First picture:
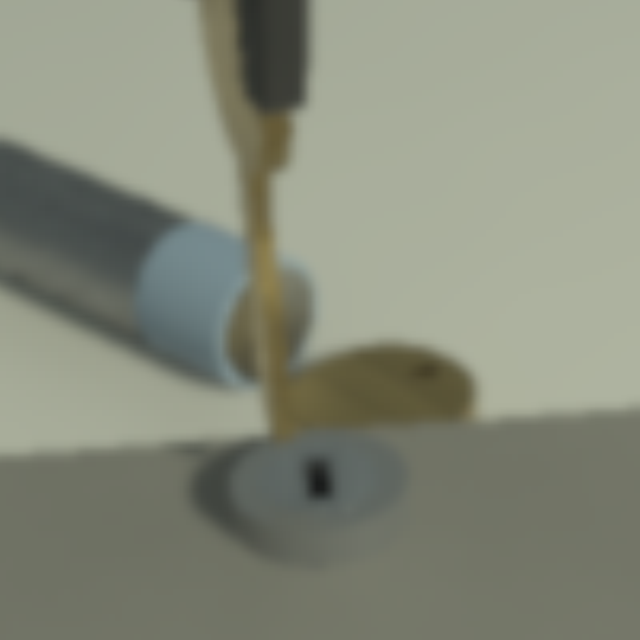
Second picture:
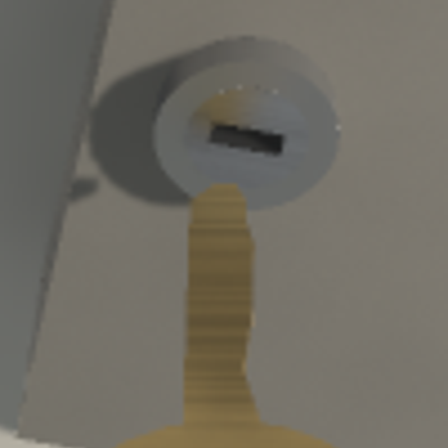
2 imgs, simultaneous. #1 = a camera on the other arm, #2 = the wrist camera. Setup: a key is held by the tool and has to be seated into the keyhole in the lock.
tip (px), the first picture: (280, 436)
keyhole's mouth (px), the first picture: (318, 478)
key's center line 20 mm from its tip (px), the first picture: (265, 278)
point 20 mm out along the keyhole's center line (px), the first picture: (304, 322)
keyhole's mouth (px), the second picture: (247, 139)
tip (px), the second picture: (225, 191)
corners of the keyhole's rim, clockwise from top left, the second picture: (213, 121), (286, 135), (279, 156), (207, 142)
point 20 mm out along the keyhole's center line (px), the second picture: (249, 261)
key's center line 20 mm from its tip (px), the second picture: (225, 322)
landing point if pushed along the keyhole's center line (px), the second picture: (225, 163)
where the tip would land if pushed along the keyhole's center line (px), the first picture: (284, 473)

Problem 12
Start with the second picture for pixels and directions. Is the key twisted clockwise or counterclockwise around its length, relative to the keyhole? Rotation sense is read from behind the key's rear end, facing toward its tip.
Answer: counterclockwise

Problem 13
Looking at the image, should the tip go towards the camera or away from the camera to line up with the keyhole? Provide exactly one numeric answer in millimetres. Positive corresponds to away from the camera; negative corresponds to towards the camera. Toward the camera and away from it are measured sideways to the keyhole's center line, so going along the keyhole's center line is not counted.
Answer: -3.3

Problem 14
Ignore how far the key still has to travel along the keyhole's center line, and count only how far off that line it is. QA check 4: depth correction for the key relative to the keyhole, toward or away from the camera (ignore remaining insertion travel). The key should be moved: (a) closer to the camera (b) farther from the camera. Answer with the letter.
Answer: a

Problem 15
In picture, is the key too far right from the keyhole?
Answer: No

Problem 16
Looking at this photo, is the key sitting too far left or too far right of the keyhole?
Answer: It's sitting too far left.

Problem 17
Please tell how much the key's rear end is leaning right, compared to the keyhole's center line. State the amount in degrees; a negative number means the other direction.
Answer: 0

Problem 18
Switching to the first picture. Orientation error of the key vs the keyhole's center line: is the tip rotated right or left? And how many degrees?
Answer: 0°
